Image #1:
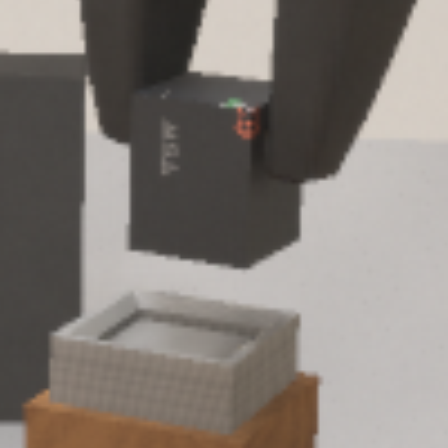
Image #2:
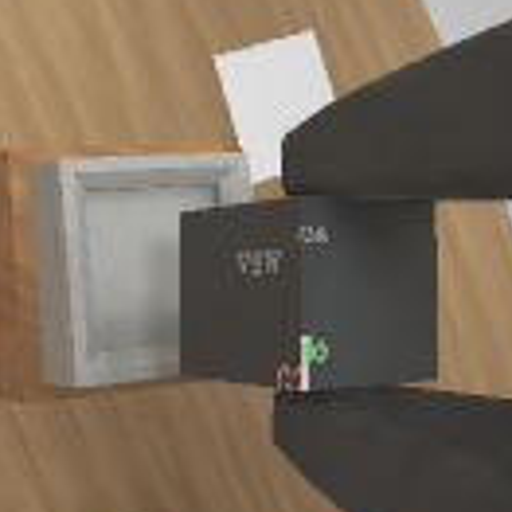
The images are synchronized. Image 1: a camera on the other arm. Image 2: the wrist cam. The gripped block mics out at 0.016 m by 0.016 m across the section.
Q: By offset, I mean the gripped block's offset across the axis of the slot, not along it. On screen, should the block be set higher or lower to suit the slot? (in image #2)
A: higher
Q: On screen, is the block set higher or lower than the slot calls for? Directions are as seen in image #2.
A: lower
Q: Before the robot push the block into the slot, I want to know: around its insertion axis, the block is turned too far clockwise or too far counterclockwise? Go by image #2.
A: Too far clockwise
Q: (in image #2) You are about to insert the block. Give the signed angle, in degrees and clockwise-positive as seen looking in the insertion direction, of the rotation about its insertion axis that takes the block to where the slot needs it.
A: -4°
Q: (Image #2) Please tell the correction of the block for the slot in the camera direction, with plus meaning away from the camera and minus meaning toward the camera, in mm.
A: -3.6 mm
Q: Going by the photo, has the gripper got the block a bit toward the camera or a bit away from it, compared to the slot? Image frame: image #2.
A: A bit away from the camera, 3.6 mm.
